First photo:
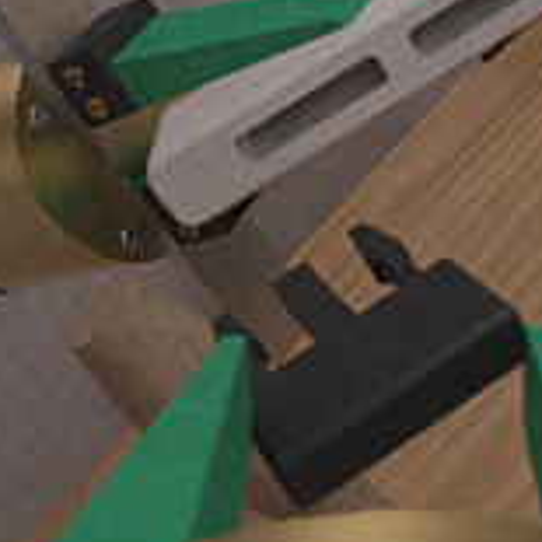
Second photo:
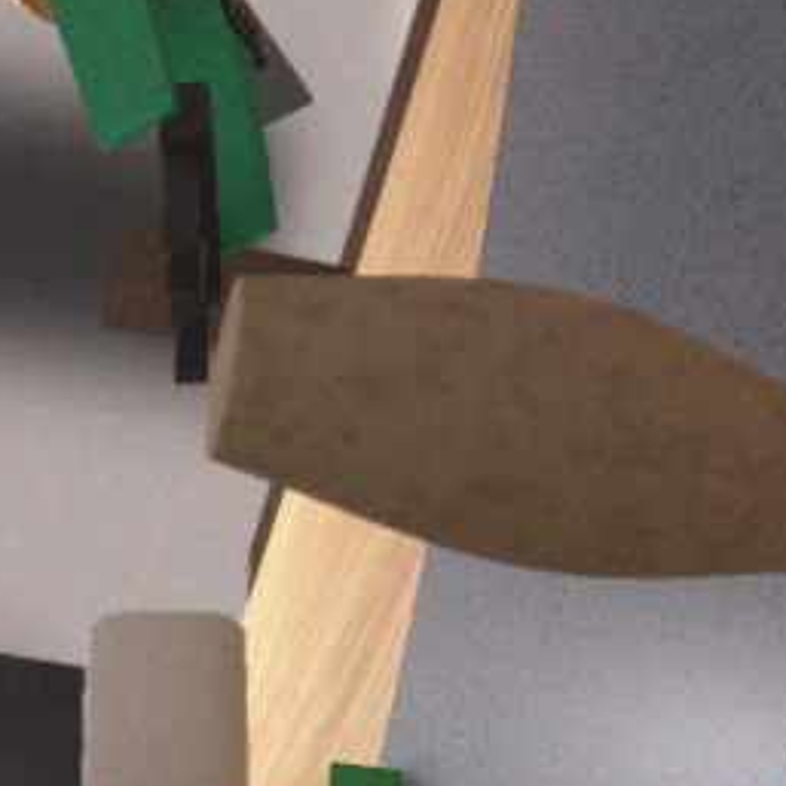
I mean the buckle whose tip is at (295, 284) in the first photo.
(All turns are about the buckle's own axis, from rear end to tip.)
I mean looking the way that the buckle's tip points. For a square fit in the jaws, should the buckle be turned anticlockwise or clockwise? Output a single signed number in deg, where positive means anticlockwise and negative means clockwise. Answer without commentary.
-27
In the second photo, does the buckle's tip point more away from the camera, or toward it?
toward
